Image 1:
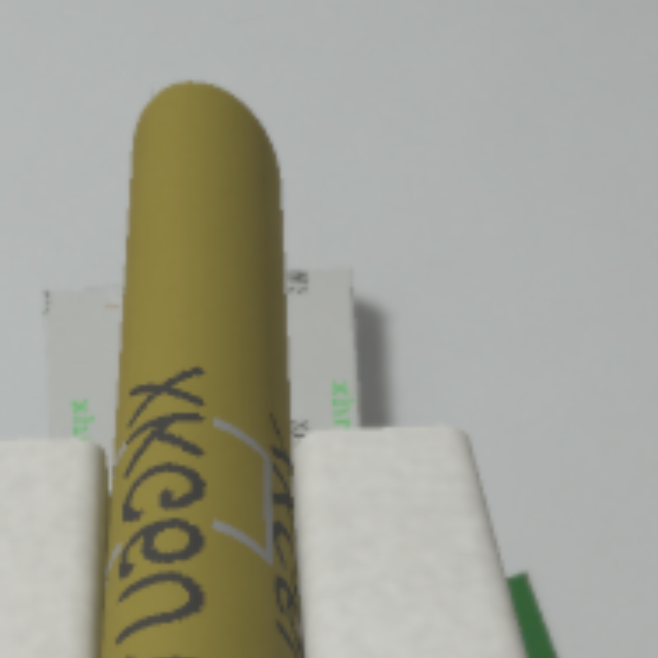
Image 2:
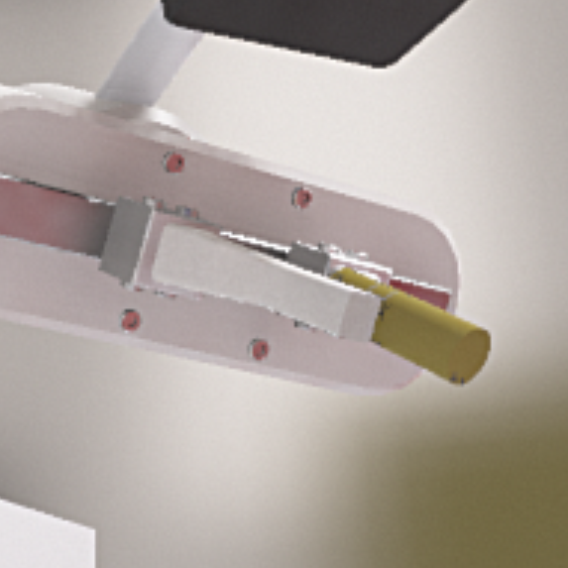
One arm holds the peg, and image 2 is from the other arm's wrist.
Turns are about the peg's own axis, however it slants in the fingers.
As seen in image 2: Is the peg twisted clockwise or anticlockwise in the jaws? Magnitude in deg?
Clockwise, 17°
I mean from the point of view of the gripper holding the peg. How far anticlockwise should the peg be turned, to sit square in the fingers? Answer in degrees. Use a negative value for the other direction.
-17
